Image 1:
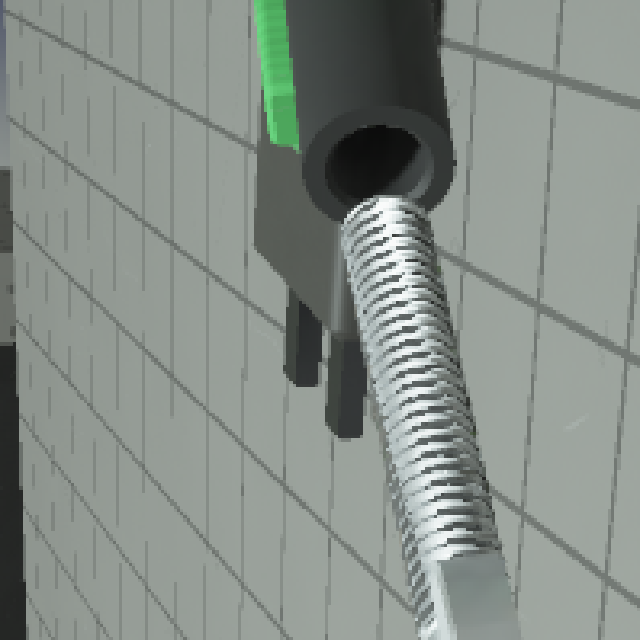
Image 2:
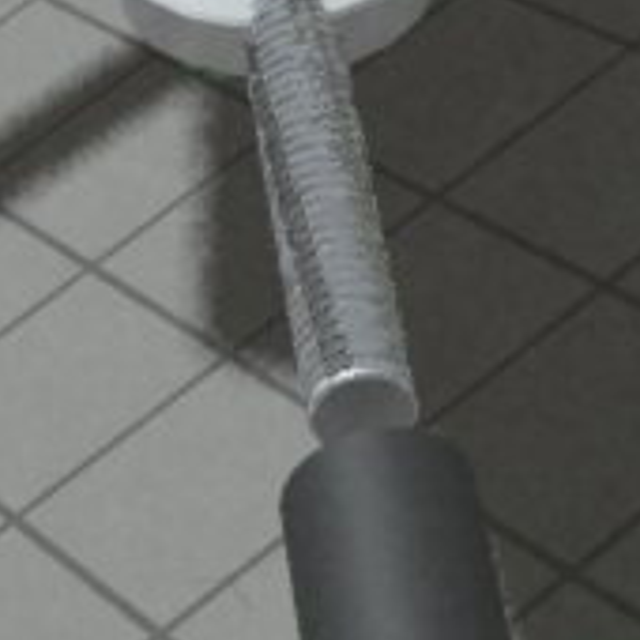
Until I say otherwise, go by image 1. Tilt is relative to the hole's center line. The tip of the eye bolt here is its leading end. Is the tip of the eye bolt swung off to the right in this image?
No.
